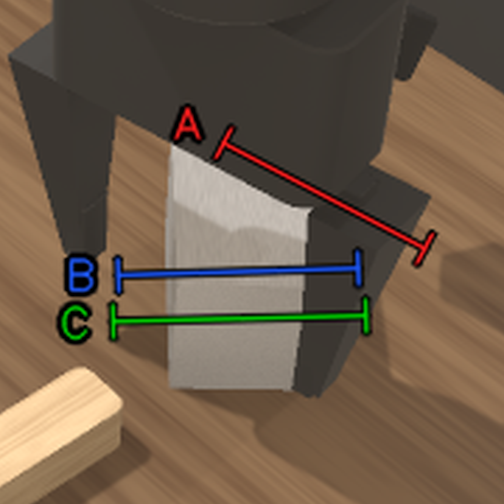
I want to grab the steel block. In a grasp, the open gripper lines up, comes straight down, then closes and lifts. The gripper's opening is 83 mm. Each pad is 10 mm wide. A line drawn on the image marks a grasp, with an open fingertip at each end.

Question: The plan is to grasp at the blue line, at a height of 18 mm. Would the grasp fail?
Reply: No
